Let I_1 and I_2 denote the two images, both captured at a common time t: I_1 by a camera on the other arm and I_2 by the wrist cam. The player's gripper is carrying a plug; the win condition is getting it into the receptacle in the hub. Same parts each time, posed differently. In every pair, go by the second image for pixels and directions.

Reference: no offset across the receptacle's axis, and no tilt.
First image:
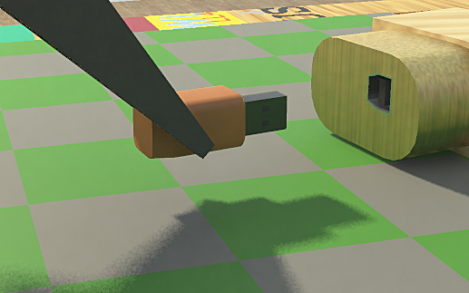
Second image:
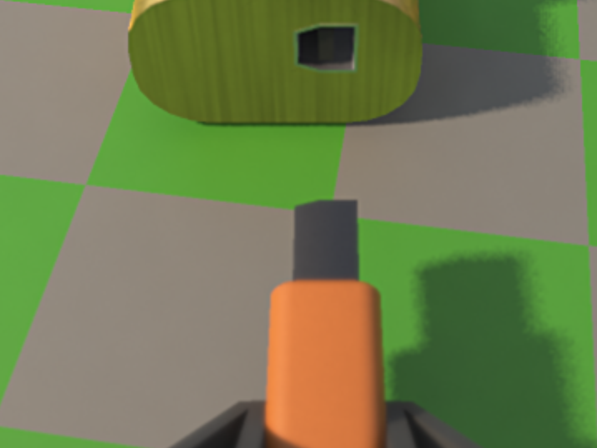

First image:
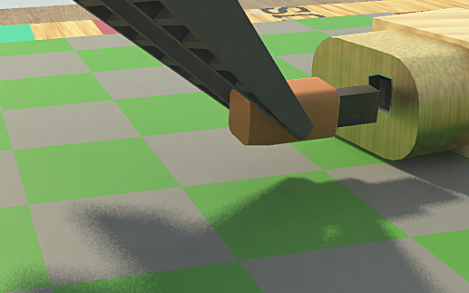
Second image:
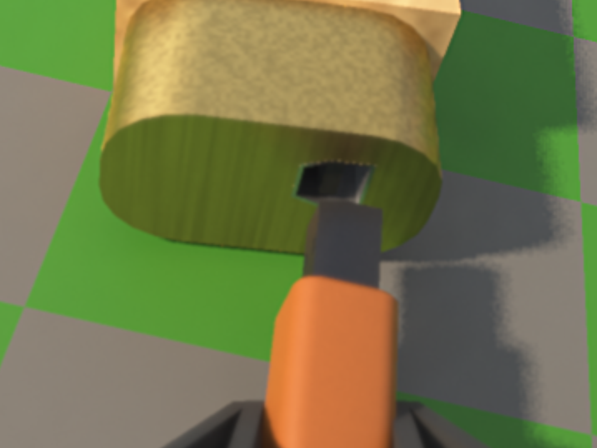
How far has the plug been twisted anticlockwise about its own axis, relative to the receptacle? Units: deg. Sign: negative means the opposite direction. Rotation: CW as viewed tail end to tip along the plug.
-6
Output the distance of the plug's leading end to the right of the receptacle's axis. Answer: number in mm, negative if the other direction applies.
1.3
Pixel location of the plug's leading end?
(343, 219)
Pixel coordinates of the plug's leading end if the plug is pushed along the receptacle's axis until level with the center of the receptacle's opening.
(342, 192)
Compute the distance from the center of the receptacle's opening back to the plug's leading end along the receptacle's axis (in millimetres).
3.9

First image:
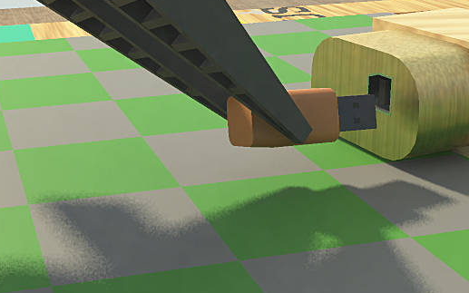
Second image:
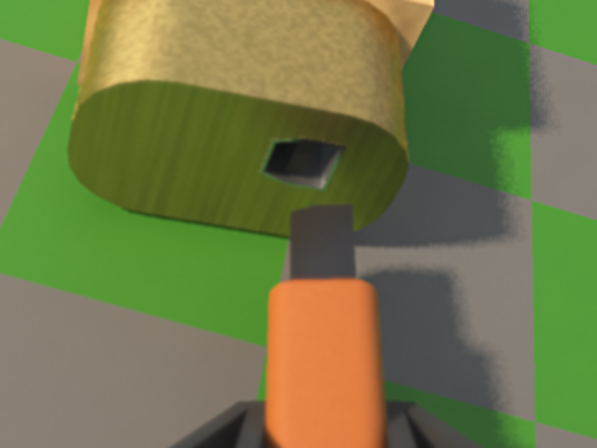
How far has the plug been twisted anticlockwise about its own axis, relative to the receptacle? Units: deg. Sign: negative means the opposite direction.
16
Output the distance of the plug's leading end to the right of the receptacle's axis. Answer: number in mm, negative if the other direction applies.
2.6
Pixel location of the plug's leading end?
(321, 224)
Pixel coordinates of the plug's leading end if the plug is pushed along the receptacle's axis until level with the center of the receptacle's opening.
(321, 181)
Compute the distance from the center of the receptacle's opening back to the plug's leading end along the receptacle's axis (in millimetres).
6.5
